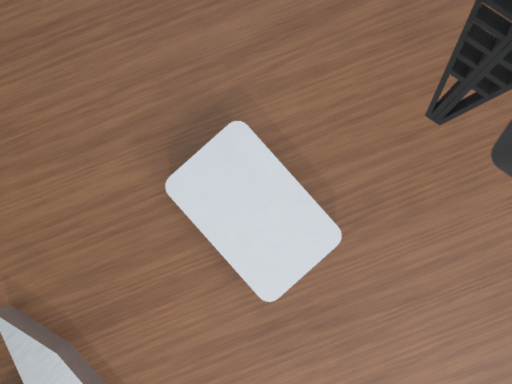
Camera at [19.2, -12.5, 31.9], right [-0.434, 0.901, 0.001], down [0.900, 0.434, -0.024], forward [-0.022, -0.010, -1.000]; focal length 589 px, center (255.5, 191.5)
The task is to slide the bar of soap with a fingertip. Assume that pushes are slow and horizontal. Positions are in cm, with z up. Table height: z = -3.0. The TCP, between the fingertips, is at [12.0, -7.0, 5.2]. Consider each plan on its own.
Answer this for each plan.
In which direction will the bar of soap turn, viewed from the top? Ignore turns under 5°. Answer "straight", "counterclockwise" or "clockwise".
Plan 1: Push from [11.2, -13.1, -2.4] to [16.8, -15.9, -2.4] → counterclockwise
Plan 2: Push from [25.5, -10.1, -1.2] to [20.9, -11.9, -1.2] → counterclockwise
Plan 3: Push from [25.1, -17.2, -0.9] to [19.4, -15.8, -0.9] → clockwise
